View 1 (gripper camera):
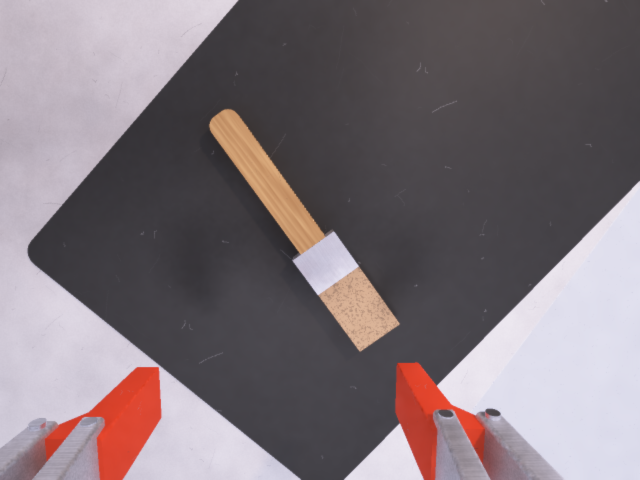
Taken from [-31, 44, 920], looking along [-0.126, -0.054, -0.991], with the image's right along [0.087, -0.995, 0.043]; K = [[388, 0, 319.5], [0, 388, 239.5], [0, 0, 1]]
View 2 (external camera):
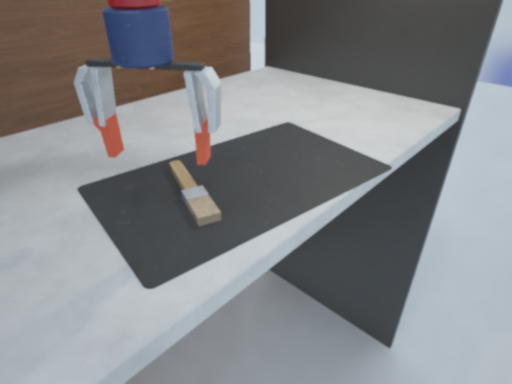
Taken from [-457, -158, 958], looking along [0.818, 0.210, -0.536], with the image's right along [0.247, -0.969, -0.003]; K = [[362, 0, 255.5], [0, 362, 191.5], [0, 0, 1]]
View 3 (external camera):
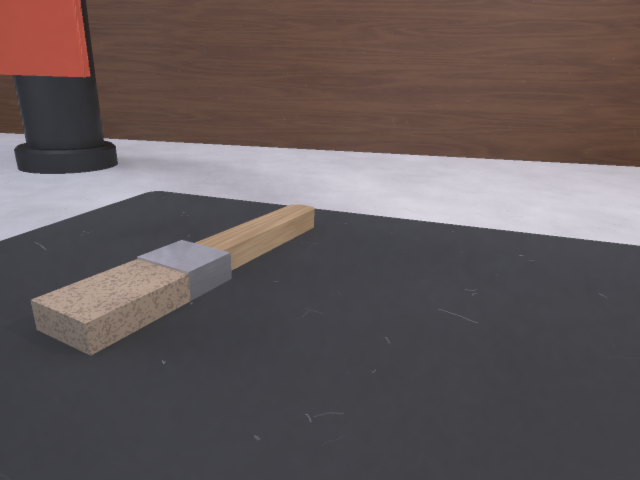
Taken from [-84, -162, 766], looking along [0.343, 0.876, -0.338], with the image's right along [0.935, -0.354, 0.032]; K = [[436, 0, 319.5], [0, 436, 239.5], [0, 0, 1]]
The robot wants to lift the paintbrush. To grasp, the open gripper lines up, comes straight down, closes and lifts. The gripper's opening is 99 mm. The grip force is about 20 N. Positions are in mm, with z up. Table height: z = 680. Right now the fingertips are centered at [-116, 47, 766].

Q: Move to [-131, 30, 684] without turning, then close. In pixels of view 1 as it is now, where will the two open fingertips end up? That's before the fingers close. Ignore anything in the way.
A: [232, 349] and [388, 347]

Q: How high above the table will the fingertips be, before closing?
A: 4 mm

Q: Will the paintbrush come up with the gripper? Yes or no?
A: No
